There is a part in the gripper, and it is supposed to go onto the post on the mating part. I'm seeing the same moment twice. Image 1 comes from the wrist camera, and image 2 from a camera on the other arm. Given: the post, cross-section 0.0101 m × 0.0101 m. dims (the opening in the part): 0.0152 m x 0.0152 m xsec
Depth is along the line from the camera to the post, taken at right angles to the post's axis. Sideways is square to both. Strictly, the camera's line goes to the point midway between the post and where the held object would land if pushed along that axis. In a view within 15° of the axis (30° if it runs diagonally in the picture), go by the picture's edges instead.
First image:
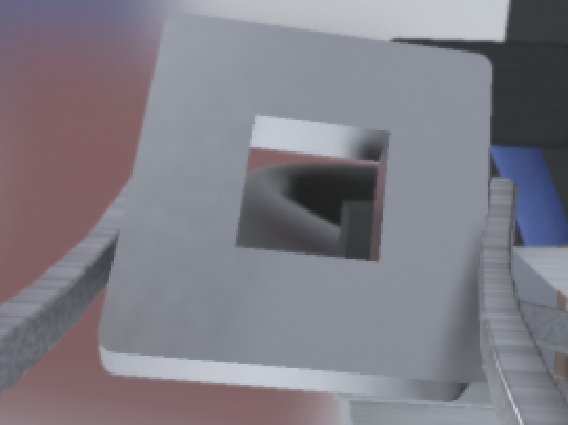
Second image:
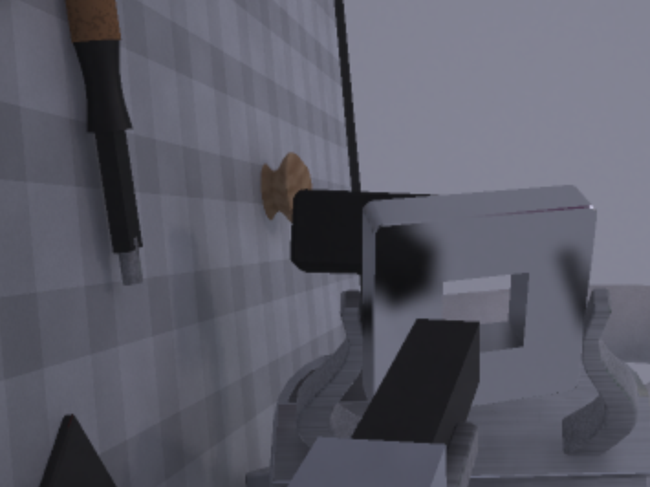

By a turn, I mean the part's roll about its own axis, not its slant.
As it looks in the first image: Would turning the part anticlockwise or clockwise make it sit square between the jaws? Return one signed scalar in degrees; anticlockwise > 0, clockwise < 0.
-2.1
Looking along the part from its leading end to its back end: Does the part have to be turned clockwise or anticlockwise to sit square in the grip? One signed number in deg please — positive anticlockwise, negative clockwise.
2.1
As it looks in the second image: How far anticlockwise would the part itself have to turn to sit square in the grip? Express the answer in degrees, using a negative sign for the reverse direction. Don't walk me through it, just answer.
2.1
